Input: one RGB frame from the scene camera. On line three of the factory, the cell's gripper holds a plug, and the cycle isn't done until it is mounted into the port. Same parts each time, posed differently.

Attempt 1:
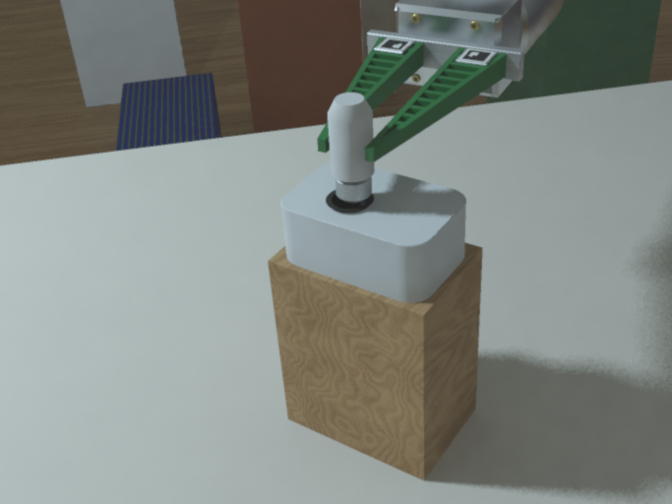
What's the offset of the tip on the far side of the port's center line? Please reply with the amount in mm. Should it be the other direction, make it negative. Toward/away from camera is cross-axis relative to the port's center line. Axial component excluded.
-1
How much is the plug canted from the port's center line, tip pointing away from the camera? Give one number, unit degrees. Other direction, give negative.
0.1

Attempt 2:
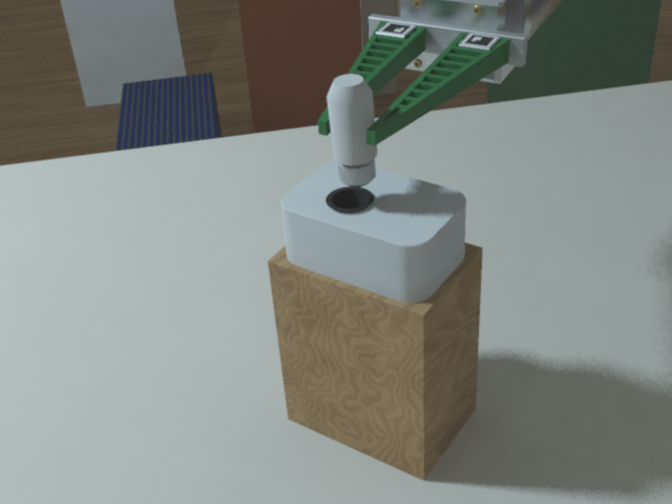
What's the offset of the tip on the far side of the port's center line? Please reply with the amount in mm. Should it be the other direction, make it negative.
-2
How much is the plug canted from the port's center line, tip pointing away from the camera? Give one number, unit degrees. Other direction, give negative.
-0.4

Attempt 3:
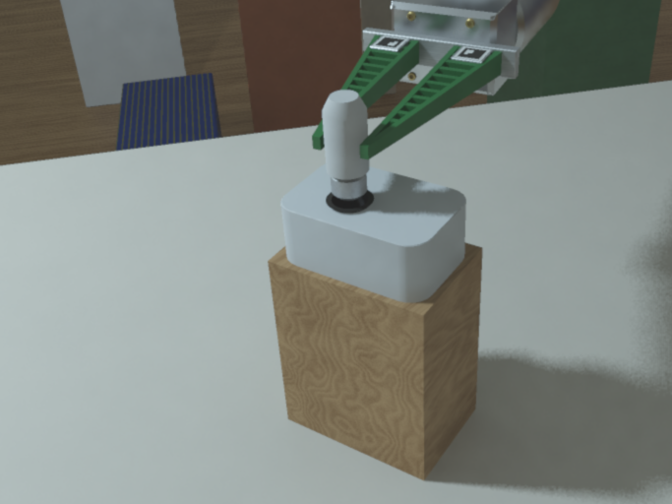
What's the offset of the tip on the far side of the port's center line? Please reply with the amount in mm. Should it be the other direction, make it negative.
0
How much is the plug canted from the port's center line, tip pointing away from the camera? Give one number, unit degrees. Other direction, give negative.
0.0

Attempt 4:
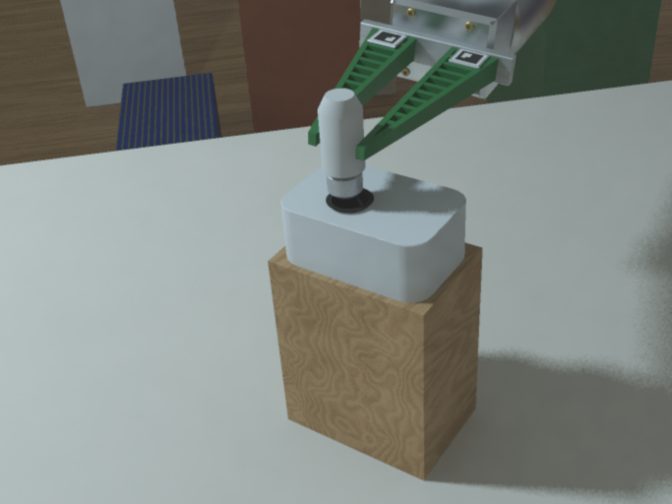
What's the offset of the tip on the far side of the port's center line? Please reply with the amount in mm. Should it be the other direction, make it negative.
1
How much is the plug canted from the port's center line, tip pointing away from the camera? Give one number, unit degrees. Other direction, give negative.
0.0

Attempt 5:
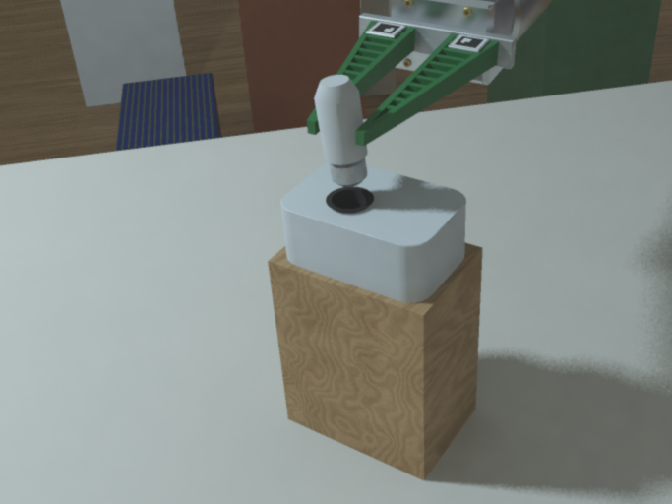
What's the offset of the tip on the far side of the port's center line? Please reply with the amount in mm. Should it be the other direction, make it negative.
2
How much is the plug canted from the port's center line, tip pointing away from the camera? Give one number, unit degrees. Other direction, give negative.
-2.8

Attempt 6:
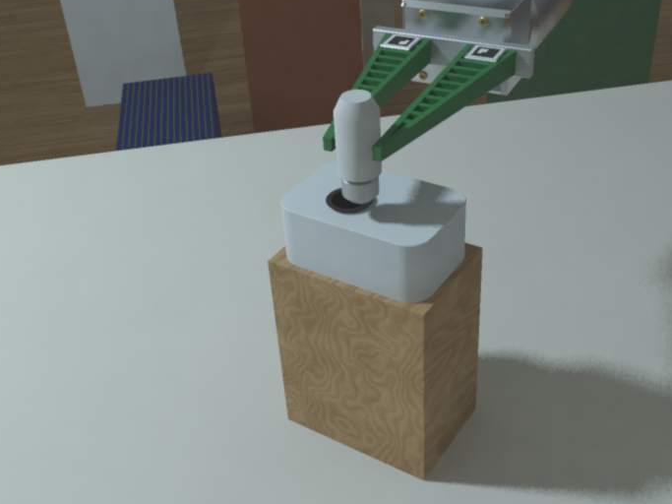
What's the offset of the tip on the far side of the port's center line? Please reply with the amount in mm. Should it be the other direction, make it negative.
-11
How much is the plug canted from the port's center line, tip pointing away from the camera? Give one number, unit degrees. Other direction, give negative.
0.0

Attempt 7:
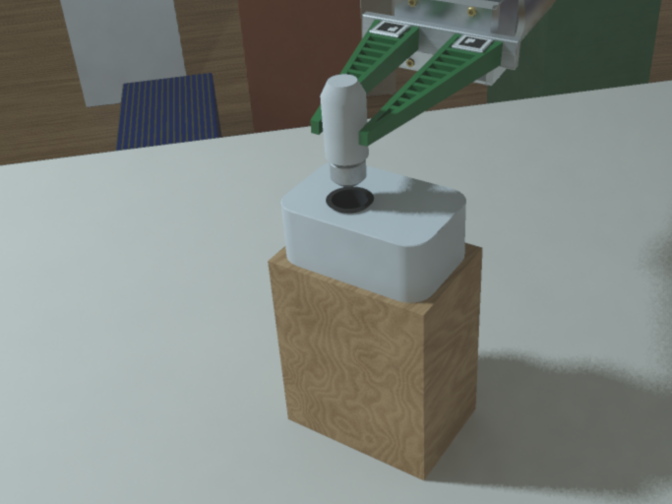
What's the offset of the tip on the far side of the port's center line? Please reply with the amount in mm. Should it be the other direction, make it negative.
0
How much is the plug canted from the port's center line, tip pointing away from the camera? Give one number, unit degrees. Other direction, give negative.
0.0

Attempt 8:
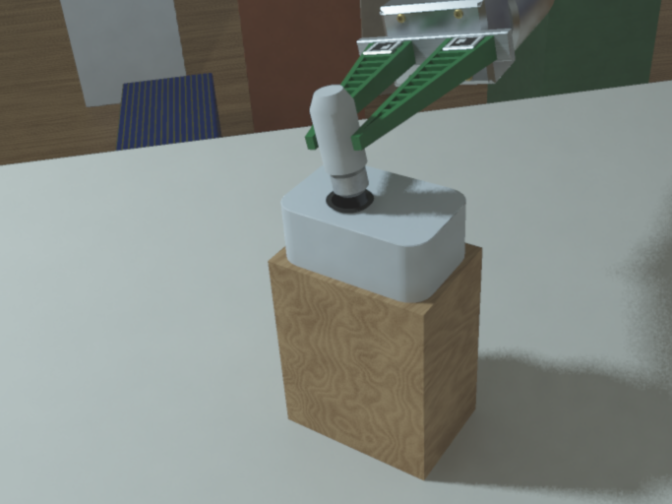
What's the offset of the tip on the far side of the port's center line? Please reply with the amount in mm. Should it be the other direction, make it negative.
-3
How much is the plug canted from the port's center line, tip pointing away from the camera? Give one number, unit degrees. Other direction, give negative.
-5.3
